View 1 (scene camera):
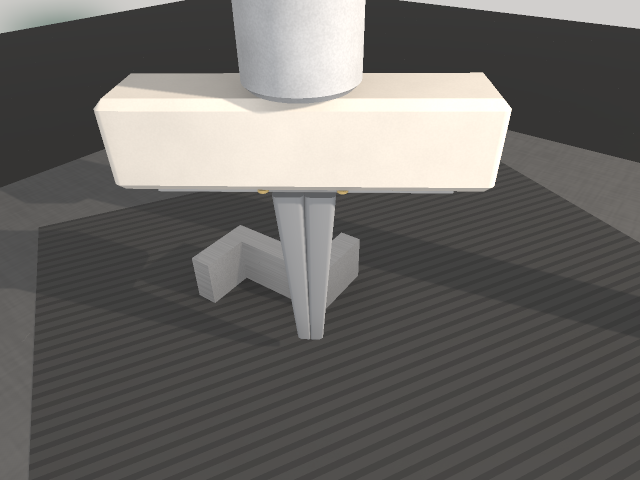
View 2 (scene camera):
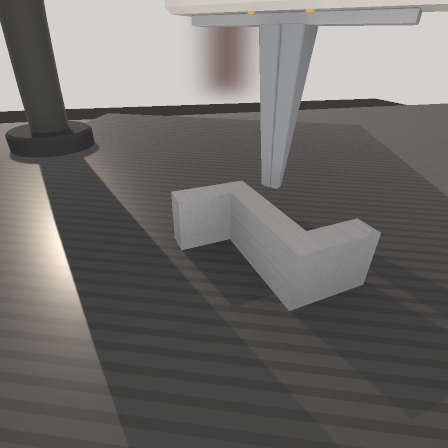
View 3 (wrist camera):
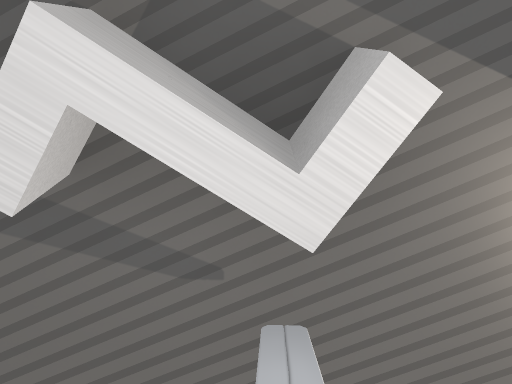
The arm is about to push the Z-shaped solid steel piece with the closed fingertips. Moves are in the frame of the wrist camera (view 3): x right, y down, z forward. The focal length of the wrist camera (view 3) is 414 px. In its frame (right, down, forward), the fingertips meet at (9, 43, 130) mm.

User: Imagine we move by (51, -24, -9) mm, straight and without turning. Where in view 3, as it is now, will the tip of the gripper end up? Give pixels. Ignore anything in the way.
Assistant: (458, 259)

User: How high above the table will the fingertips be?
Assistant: 17 mm

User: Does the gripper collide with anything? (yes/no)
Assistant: no
